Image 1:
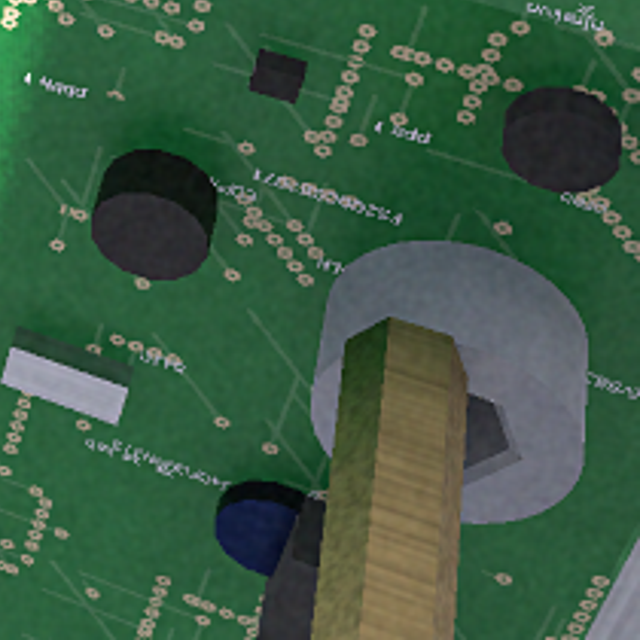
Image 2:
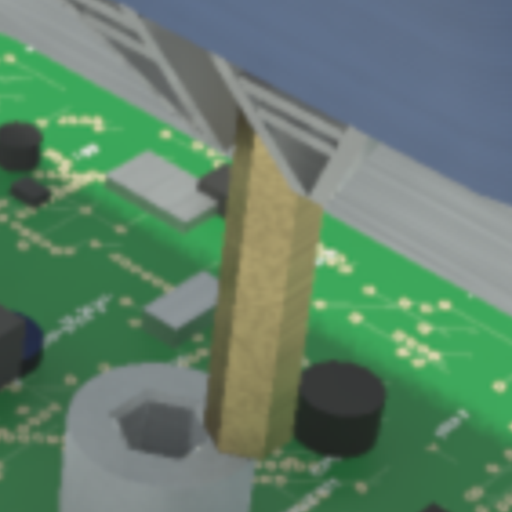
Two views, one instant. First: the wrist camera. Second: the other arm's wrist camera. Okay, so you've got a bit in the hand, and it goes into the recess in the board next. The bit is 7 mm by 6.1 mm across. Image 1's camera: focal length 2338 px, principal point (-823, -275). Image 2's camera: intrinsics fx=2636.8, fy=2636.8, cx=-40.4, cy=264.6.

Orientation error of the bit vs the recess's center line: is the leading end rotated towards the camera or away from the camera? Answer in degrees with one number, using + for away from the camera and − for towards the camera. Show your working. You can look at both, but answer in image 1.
If it were straight, the bit would be seen about 43° from end-on
It's seen about 43° from end-on
Its rear end leans 43 - 43 = 0°
Answer: 0
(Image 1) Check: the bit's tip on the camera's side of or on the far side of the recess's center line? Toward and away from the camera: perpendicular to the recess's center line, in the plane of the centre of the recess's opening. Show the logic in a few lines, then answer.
Image 1: leading end at (406, 354), recess at (443, 432)
Image 2: leading end at (246, 435), recess at (163, 424)
Let g be the gap along the axis, d the offset away from image 1's camera, and s the offset to the right in image 1
s ≈ -2.5 mm
In image 1 it looks -4.2 mm out along the axis: 0.7 g + 0.72 d + 0.01 s = -4.2
In image 2 it looks 6.5 mm across the axis (right is positive): -0.9 d - 0.43 s = 6.5
Solving: g = 0.2 mm, d = -6.0 mm
Answer: Camera's side
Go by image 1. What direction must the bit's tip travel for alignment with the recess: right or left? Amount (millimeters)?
Right, 2.5 mm
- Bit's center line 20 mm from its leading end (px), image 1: (385, 603)
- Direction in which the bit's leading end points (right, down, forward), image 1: [0.45, -0.50, 0.74]
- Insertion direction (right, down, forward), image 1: [0.47, -0.49, 0.73]
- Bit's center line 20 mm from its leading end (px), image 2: (271, 232)
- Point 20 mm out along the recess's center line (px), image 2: (189, 219)
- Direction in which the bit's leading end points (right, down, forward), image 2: [-0.03, 0.79, 0.61]
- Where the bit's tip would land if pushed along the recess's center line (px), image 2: (245, 437)
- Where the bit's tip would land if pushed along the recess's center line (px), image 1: (407, 352)
